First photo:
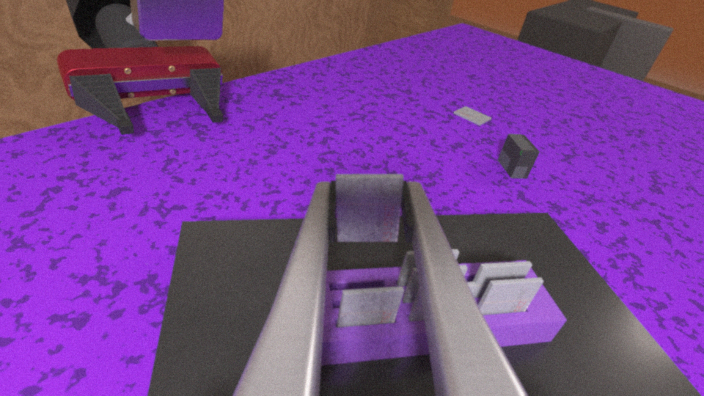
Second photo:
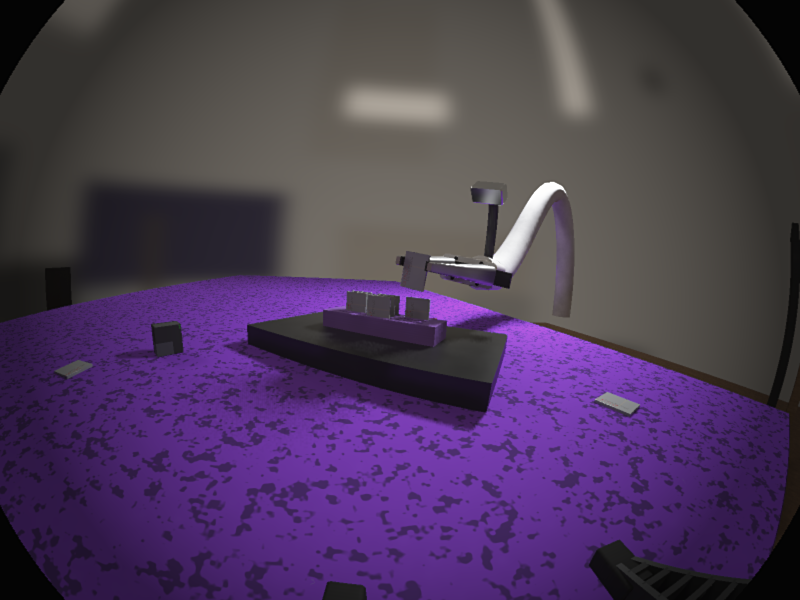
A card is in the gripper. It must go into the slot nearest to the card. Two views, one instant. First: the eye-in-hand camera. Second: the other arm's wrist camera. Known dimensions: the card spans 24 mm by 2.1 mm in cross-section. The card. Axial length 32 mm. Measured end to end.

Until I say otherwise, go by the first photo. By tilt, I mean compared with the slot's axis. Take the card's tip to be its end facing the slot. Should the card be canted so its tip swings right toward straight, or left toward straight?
Left
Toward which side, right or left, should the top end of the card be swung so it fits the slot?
right
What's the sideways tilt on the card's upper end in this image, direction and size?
Left, 7°
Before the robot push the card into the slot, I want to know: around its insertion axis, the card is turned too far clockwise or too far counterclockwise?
Too far clockwise
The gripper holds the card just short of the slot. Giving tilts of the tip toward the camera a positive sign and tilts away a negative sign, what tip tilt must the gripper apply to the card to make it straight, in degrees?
+2°
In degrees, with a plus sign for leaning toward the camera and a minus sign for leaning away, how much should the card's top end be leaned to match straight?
-2°
